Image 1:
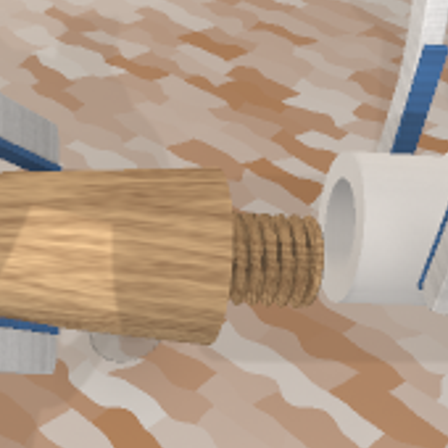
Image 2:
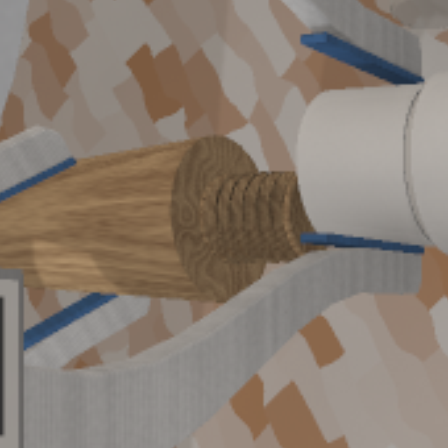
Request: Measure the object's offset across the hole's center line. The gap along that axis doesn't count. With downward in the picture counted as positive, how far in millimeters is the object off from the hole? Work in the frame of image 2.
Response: +7.5 mm

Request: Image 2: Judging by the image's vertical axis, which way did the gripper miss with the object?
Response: Down

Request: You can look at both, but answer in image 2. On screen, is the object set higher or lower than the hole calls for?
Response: lower

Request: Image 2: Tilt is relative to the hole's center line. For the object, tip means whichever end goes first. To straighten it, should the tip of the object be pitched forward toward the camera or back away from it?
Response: The tip should be pitched forward toward the camera.

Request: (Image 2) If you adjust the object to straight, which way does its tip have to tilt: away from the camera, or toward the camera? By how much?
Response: Toward the camera, 2 degrees

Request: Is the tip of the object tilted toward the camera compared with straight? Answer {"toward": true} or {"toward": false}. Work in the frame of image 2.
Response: {"toward": false}
